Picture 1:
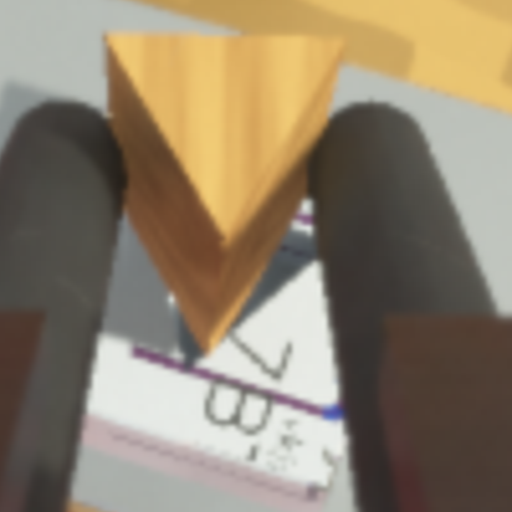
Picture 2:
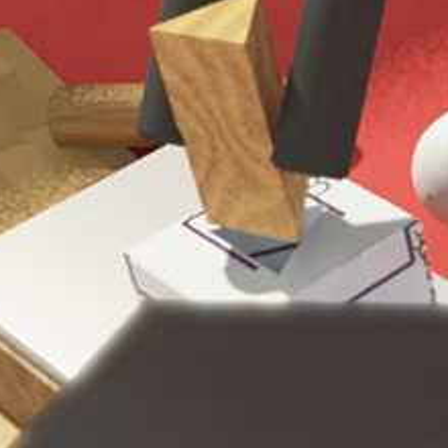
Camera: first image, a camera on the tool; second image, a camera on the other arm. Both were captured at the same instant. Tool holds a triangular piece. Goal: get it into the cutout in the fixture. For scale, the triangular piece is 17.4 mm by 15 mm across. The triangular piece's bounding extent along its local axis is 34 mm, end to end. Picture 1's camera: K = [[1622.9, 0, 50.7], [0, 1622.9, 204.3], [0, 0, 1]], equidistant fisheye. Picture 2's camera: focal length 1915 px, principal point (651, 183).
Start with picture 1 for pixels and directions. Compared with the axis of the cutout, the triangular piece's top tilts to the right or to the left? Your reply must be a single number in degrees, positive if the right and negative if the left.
1.9

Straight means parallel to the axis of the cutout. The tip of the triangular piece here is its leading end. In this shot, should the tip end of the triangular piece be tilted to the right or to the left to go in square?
It should be tilted to the right.

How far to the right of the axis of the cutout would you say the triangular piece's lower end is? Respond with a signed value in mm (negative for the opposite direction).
-1

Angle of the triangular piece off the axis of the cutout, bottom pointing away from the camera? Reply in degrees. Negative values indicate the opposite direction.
0.7

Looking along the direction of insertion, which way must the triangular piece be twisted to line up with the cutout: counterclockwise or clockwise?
clockwise

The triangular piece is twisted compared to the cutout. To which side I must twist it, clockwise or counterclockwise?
Clockwise
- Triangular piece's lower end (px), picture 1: (209, 251)
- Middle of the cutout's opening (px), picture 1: (222, 264)
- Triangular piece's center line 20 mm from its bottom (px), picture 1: (218, 171)
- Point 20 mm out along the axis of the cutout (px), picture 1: (224, 185)
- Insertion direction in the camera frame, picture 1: [0.09, 0.35, 0.93]
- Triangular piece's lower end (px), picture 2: (272, 215)
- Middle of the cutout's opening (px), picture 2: (270, 235)
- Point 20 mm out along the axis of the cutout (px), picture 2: (242, 126)
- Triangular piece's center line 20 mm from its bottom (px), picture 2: (240, 102)
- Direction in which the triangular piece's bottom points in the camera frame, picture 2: [0.12, 0.83, 0.54]
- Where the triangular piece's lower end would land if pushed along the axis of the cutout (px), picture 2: (277, 236)
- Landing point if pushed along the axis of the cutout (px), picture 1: (209, 265)
